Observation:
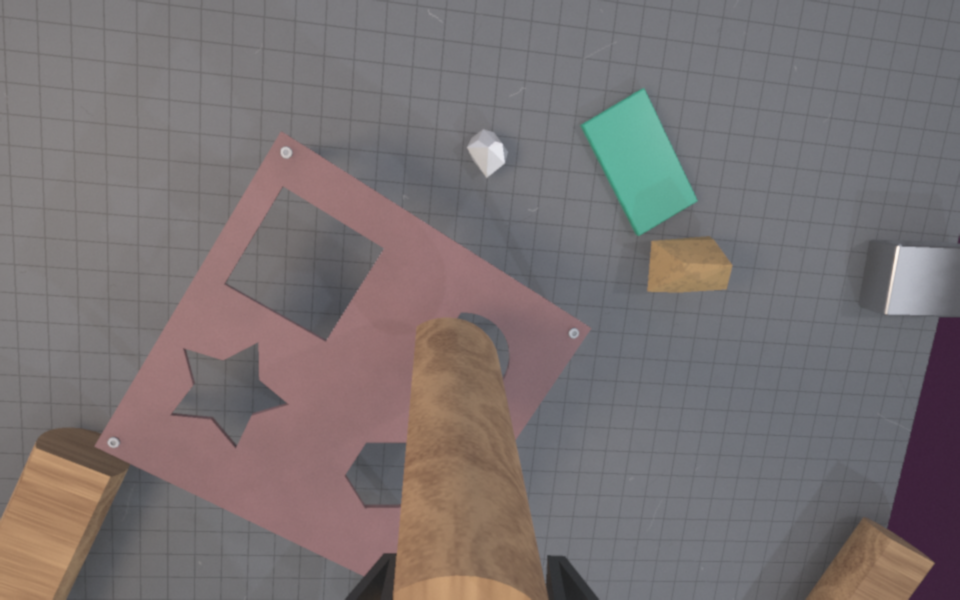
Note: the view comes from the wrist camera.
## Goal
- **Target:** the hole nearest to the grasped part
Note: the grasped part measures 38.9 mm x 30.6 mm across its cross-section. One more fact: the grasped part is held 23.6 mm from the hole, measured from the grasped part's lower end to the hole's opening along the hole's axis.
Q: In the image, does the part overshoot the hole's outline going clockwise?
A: No.
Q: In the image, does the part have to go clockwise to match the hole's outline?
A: Yes.
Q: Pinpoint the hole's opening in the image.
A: (462, 359)
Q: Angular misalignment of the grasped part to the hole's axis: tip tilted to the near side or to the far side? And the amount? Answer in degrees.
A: near side, 5°
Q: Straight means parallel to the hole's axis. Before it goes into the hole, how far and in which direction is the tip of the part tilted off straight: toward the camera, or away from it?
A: 5° toward the camera
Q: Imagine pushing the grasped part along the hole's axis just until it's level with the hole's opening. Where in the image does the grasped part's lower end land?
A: (442, 348)
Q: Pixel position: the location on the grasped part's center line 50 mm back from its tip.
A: (448, 435)
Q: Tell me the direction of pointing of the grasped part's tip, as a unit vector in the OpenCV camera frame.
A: [-0.07, -0.33, 0.94]
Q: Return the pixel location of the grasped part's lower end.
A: (446, 366)
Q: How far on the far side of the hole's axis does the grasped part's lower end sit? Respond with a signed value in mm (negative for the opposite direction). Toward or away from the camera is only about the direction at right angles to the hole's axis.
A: -7
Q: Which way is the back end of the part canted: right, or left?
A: It's canted left.
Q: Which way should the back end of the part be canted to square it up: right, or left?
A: It should be canted right.
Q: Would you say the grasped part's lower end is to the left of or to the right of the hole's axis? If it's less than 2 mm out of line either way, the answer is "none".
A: left
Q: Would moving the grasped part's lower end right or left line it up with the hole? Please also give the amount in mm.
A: right, 7 mm
